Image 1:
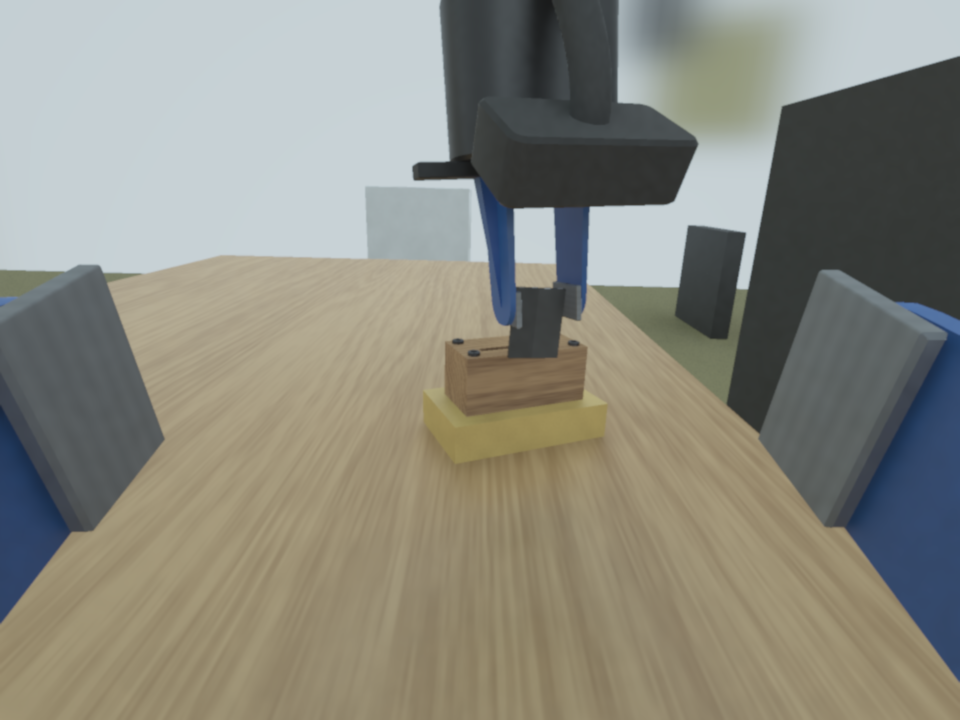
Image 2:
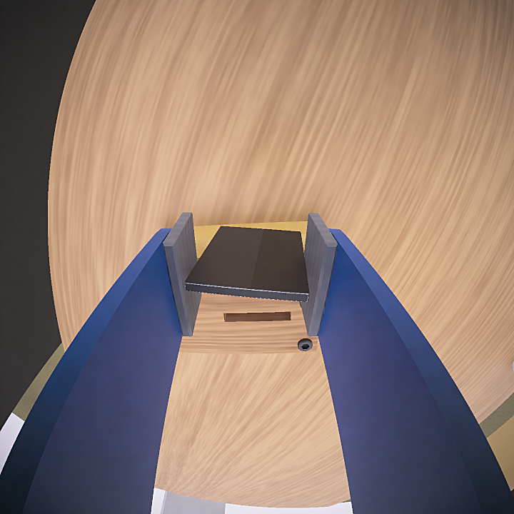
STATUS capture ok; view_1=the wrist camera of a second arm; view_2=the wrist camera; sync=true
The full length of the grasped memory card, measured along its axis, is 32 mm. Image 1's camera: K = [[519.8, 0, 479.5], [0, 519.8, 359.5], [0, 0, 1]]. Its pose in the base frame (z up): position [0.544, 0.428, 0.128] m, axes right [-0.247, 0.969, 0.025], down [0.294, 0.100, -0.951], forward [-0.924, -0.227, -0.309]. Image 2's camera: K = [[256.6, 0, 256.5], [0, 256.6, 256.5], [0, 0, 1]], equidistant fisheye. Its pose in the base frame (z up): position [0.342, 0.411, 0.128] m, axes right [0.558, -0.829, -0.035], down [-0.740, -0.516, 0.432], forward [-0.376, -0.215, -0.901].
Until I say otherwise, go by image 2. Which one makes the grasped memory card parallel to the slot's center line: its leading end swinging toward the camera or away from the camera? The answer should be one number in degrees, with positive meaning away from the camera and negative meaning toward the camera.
1

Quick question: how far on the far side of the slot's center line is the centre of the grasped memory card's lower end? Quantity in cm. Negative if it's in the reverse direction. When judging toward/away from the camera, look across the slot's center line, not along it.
-3.7

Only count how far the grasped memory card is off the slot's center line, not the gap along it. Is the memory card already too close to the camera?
Yes

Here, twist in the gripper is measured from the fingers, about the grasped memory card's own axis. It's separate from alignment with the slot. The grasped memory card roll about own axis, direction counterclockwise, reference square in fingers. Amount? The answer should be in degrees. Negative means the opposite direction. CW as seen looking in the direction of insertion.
-1

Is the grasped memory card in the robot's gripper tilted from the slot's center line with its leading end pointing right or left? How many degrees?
4 degrees right
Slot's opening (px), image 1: [503, 347]
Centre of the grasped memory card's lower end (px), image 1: [532, 357]
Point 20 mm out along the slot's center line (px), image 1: [504, 310]
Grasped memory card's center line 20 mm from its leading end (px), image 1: [537, 314]
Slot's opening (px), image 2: [257, 317]
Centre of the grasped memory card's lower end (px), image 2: [260, 231]
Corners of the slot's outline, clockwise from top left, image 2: [223, 313], [291, 311], [291, 320], [224, 321]
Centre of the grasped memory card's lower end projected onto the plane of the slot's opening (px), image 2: [260, 224]
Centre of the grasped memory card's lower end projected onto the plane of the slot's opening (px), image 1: [531, 370]

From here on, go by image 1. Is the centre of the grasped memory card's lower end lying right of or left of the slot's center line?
Right
